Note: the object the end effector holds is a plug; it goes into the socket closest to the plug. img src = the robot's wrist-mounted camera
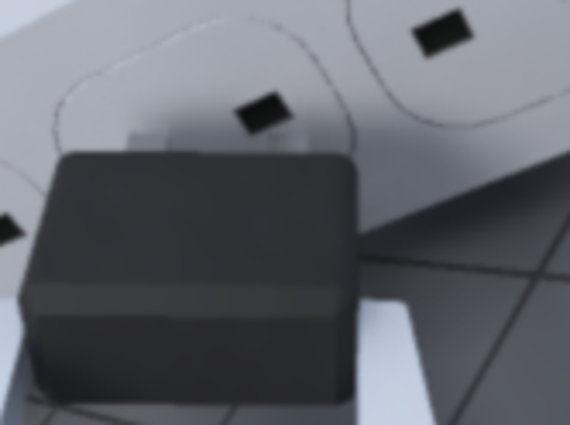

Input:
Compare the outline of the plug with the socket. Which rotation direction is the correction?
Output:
Counterclockwise
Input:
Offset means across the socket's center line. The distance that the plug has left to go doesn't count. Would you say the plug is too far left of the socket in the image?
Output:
No
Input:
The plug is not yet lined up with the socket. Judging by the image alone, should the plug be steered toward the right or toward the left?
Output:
Toward the left
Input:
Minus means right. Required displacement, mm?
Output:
2 mm
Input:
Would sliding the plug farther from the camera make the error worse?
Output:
No
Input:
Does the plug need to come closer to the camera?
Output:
No.
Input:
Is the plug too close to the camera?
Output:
Yes.
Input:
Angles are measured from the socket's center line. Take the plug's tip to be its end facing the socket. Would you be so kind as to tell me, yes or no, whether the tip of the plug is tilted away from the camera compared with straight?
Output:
Yes
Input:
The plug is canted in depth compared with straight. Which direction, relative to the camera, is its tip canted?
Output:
Away from the camera
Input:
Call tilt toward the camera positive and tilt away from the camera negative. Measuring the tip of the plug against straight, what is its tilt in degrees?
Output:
-2°
